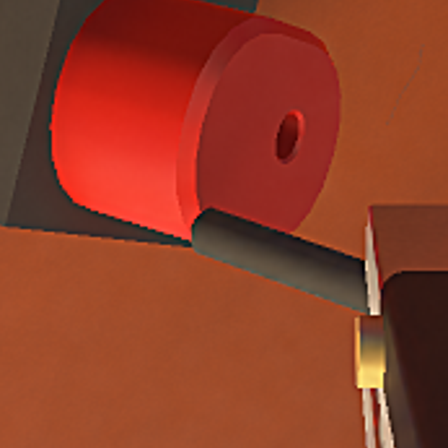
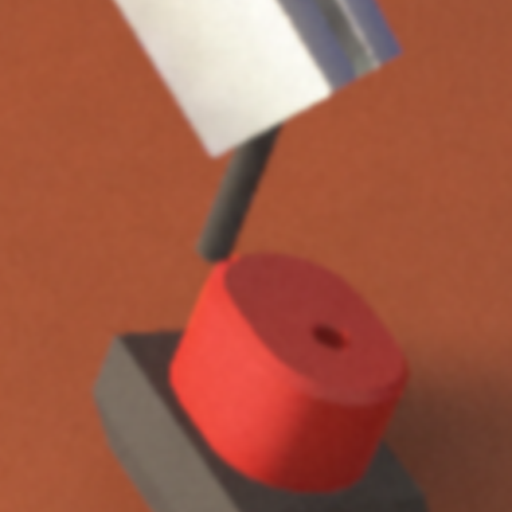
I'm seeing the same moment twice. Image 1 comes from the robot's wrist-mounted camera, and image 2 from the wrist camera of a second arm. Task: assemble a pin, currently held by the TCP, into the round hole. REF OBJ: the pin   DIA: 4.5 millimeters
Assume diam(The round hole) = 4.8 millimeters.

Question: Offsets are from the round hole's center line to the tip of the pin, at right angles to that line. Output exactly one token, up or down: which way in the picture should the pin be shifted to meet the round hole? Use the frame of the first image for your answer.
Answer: up

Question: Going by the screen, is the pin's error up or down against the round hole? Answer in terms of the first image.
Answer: The error is down on the screen.

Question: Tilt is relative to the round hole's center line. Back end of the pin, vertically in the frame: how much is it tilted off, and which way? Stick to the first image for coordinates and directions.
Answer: 1.9°, down

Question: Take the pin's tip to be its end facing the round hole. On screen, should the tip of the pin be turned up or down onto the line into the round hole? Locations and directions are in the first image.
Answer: down

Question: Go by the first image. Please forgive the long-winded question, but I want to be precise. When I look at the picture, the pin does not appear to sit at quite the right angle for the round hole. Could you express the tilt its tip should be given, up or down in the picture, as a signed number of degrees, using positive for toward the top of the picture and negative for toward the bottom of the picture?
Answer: -1.9°

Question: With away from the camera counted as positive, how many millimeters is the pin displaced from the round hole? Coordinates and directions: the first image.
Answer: -15 mm

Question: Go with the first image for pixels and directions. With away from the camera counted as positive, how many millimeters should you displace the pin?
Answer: 15 mm

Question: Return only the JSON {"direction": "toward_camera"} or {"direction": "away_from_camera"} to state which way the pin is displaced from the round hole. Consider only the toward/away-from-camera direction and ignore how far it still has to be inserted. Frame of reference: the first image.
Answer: {"direction": "toward_camera"}
